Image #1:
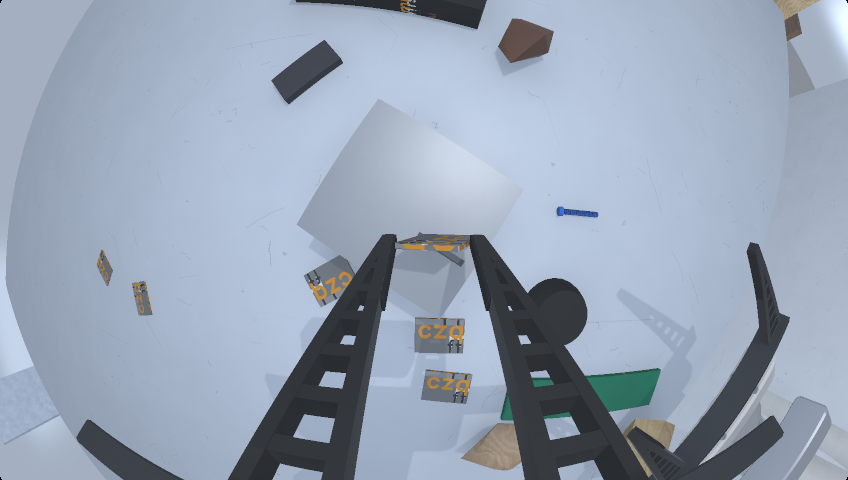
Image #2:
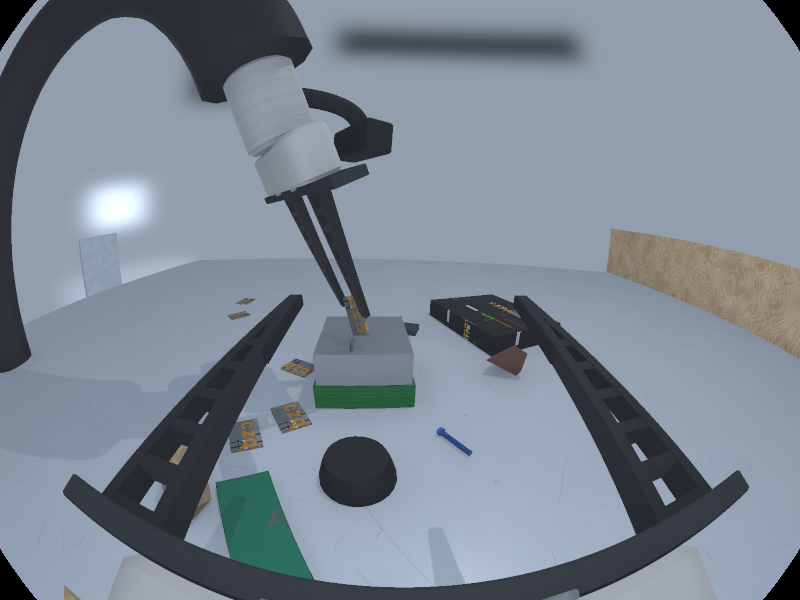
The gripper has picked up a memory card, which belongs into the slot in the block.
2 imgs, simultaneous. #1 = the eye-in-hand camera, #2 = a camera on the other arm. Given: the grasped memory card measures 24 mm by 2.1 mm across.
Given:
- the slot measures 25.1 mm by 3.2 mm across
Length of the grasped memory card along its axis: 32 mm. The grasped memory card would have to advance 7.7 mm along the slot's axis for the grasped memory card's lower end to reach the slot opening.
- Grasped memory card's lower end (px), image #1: (449, 236)
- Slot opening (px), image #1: (440, 249)
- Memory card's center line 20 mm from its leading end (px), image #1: (435, 242)
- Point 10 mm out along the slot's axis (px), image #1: (441, 251)
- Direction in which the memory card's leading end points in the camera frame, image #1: [0.35, -0.12, 0.93]
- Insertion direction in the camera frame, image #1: [0.01, -0.04, 1.00]
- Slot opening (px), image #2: (352, 344)
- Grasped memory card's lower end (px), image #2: (361, 335)
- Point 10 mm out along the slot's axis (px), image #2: (351, 332)
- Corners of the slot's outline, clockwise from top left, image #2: (351, 338), (354, 338), (353, 351), (349, 351)
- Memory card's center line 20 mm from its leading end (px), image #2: (354, 310)
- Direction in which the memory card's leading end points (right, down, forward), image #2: [0.25, 0.97, 0.06]
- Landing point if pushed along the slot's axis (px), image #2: (361, 344)
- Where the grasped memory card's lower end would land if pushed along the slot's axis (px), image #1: (448, 236)
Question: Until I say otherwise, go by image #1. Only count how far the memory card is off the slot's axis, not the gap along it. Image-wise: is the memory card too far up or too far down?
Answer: Too far up
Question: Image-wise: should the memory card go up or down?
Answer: Down
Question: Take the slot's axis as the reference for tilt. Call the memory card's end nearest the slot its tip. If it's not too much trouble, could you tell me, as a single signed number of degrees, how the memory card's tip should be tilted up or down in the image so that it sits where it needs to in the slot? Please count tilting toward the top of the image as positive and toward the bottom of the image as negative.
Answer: -5°
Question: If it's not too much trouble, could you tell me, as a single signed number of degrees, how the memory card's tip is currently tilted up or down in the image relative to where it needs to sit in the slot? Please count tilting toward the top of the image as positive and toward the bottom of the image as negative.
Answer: +5°
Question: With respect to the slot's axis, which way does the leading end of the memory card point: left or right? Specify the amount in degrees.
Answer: 20° right
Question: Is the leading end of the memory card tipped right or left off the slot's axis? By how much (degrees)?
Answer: 20° right
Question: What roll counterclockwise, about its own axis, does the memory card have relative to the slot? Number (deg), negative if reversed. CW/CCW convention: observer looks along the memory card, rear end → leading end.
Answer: 33
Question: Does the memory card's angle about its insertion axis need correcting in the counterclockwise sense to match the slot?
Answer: No.
